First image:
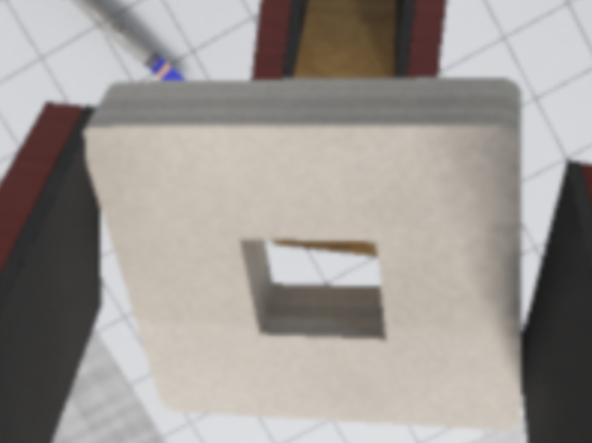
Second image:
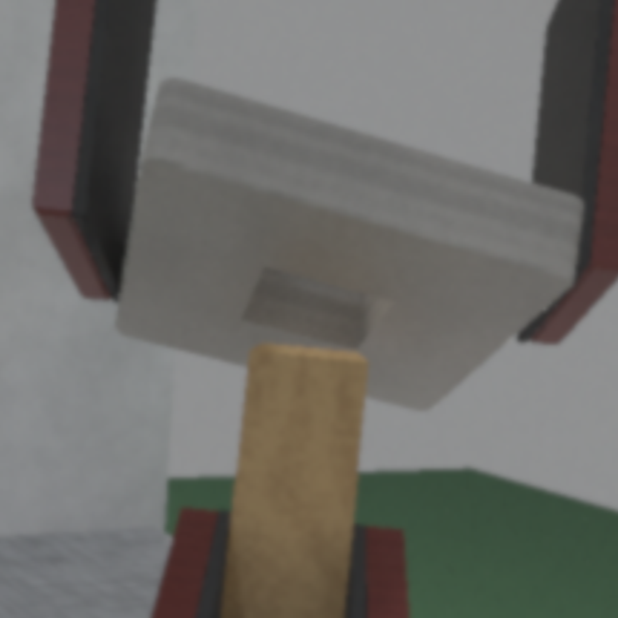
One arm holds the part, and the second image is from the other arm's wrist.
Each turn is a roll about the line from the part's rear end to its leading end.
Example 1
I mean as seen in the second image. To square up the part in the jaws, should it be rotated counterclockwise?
Yes

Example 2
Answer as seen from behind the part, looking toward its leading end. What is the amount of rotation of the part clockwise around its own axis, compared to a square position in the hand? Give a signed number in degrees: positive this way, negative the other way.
-11
